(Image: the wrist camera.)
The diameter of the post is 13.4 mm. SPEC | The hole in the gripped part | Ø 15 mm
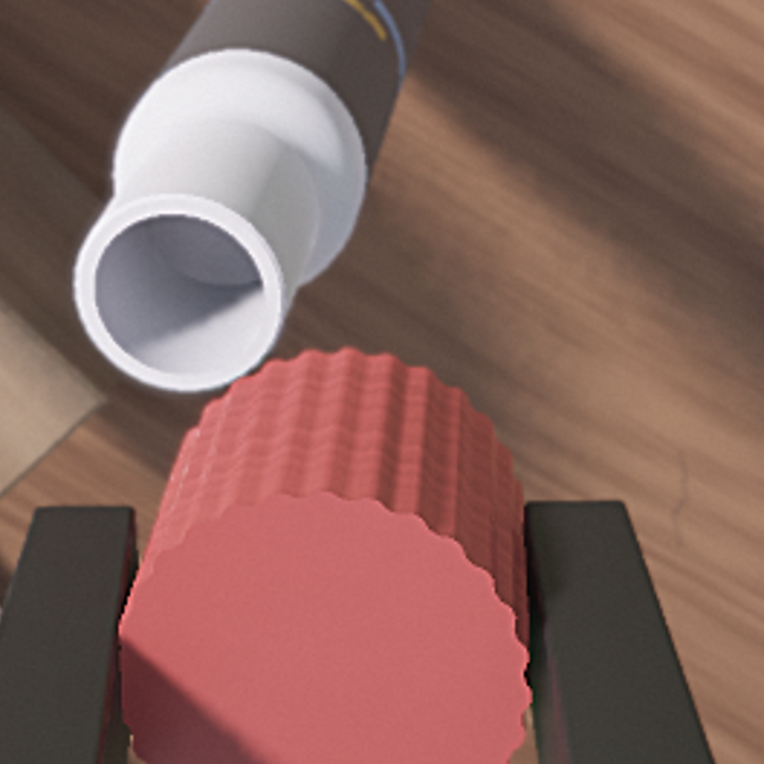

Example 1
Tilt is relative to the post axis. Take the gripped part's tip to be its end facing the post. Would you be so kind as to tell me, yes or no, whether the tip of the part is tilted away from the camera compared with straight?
Yes

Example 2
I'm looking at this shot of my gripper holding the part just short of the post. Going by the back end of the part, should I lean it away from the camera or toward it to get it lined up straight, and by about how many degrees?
Away from the camera, 5°
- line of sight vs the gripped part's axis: 27°

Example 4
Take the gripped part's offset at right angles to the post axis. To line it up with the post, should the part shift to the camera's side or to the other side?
the camera's side

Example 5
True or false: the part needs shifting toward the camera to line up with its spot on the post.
True
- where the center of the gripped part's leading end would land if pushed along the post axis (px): (368,429)

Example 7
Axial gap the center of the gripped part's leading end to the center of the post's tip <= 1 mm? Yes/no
no
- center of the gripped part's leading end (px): (346,516)
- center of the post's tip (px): (179,295)
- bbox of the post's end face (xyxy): [75, 196, 284, 392]

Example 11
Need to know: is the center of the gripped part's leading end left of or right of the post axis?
right

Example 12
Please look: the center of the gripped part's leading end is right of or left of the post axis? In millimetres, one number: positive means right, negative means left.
14.0

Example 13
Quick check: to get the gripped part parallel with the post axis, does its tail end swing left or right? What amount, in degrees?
left, 2°

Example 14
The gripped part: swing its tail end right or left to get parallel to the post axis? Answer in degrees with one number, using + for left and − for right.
2
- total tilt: 5°
